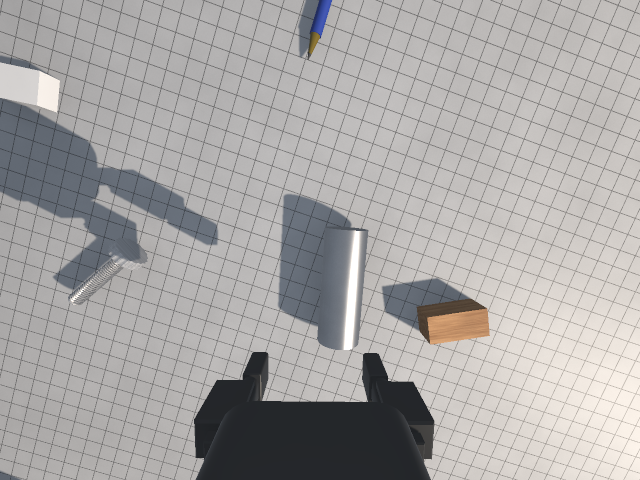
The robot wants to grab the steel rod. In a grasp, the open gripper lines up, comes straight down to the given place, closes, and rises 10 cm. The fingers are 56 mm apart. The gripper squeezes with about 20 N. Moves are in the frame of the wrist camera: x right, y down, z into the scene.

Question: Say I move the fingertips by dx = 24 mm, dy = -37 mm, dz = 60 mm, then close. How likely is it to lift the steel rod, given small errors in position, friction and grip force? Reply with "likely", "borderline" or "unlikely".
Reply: borderline

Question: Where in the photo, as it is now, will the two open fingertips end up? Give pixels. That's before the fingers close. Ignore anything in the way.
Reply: [311, 287] and [381, 288]

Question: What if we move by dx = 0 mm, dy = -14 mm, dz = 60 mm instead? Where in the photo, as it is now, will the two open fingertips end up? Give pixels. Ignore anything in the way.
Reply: [282, 316] and [351, 317]

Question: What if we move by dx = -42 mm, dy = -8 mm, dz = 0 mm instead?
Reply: [198, 353] and [292, 354]

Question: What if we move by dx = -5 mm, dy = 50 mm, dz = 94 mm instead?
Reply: [280, 375] and [341, 375]

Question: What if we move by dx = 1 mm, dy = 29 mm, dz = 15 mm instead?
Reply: [273, 400] and [359, 400]

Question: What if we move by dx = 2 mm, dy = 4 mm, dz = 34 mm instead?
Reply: [279, 350] and [357, 351]

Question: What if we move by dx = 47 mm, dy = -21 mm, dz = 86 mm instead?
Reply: [337, 300] and [399, 301]

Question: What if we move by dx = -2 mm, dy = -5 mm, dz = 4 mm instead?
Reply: [267, 353] and [358, 354]

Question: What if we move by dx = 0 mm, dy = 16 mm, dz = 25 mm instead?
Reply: [275, 373] and [356, 374]
